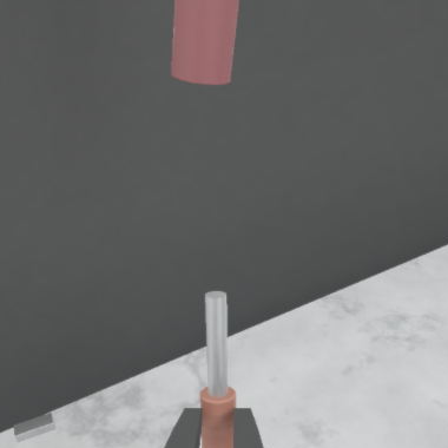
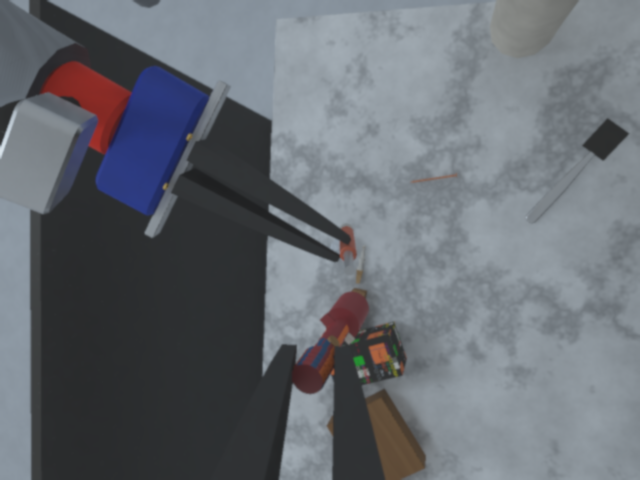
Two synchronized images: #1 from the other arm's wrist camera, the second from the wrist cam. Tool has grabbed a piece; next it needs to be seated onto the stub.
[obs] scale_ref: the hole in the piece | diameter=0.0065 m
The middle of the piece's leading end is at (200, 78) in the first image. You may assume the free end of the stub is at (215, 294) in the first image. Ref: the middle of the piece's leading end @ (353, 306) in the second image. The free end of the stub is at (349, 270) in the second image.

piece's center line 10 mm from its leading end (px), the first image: (204, 34)
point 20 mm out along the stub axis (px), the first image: (214, 225)
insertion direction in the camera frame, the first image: [0.01, 0.95, 0.31]
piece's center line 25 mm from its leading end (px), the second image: (337, 330)
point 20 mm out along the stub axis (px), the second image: (350, 282)
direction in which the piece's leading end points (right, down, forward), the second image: [0.31, -0.24, 0.92]
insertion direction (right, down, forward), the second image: [0.04, -0.26, 0.96]
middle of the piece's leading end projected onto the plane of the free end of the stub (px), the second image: (349, 265)
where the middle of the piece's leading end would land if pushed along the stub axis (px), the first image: (206, 296)
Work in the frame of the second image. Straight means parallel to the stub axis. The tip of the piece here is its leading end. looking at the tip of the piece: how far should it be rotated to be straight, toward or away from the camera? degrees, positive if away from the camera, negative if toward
-2°
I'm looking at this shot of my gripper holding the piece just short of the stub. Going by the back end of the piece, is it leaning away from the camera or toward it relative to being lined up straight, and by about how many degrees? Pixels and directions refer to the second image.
Toward the camera, 2°
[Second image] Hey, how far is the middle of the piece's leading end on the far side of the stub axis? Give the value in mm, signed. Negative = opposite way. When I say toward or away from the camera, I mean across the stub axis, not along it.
-2.9
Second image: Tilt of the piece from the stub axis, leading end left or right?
right
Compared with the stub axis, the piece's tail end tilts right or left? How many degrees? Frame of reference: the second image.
16° left
